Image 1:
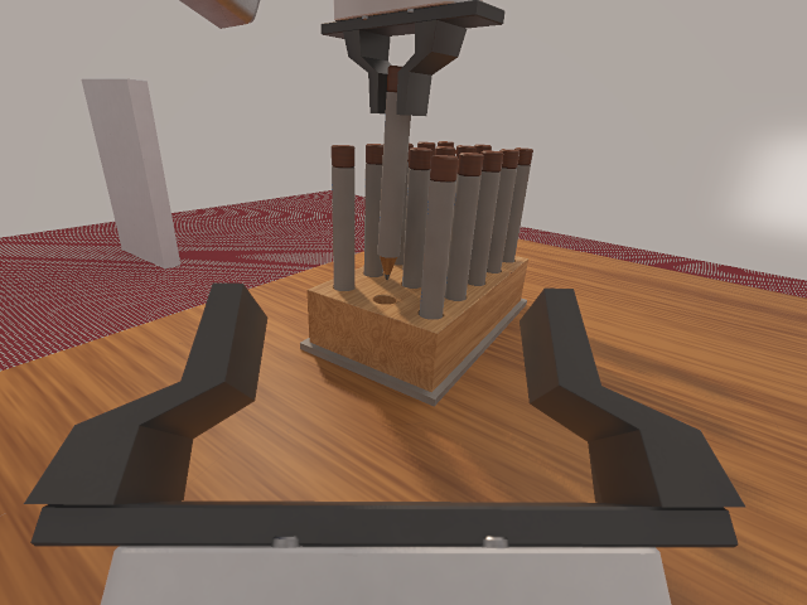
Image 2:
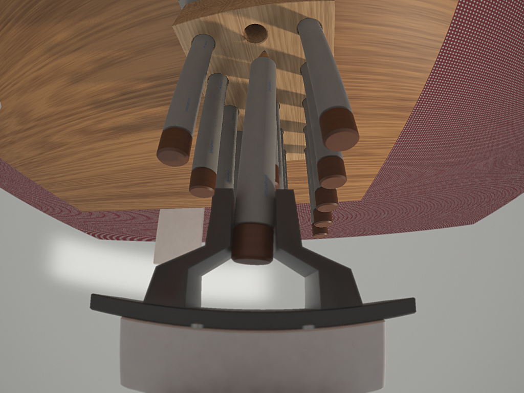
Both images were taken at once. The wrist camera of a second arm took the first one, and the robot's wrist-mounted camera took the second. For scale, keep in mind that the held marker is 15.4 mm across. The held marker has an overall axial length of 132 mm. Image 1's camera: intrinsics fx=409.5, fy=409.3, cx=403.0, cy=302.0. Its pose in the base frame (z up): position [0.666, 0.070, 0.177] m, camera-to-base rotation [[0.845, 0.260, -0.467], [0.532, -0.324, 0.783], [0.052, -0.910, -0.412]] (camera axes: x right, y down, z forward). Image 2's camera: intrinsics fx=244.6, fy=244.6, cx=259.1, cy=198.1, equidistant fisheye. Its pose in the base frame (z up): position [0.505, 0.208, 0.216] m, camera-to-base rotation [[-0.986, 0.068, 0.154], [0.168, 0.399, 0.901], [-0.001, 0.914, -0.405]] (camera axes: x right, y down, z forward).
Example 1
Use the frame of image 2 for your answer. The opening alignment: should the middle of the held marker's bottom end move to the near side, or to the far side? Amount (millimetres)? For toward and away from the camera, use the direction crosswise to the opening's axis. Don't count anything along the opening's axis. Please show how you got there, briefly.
Image 2: leading end at [264, 51], opening at [255, 34]
Image 1: leading end at [386, 279], opening at [385, 299]
Let g be the gap along the axis, d the offset away from image 2's camera, and s the offset to the right in image 2
s ≈ 6.2 mm
In image 2 it looks 11.6 mm out along the axis: 0.46 g + 0.89 d - 0.03 s = 11.6
In image 1 it looks 14.0 mm out along the axis: 0.91 g + 0.3 d + 0.28 s = 14.0
Solving: g = 11.0 mm, d = 7.6 mm
Final answer: near side, 7.6 mm
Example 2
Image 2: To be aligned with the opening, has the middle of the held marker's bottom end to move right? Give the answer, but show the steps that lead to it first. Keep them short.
Leading end at [264, 51], opening at [255, 34]
Gap along the axis ≈ 10.9 mm
Pushed straight in, it lands at [264, 43]
Its miss has a component of 9.2 px right
Scale that way ≈ 1.47 px/mm
Offset = 9.2 / 1.47 = 6.3 mm
Final answer: no
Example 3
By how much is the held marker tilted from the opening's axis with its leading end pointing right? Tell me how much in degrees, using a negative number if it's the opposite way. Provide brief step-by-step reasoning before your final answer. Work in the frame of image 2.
Leading end at [264, 51]
50 mm back along its center line: [261, 100]
If it were straight, that would be at [265, 100]
The difference has a component of 4.3 px left
At about 1.92 px/mm, that's 4.3 / 1.92 = 2.2 mm
Its back end leans asin(2.2 / 50) = 3° that way, so its leading end points right
Final answer: 3
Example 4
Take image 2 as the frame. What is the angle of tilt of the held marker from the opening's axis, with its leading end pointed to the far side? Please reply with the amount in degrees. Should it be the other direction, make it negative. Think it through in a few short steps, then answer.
Leading end at [264, 51]
50 mm back along its center line: [261, 100]
If it were straight, that would be at [265, 100]
The difference has a component of 0.5 px to the near side
At about 1.37 px/mm, that's 0.5 / 1.37 = 0.4 mm
Its back end leans asin(0.4 / 50) = 0° that way
Final answer: 0
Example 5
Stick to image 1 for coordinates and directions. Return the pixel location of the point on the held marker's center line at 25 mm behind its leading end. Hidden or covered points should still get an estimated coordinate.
[389, 246]
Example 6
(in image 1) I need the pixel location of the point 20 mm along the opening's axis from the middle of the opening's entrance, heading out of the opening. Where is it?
[386, 272]
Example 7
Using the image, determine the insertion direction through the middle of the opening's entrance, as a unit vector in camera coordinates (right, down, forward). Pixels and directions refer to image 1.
[-0.05, 0.91, 0.41]
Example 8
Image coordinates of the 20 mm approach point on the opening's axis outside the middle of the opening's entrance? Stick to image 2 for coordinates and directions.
[254, 48]
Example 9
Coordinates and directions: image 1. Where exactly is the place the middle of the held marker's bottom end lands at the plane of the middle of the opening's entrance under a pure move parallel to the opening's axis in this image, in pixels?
[386, 293]
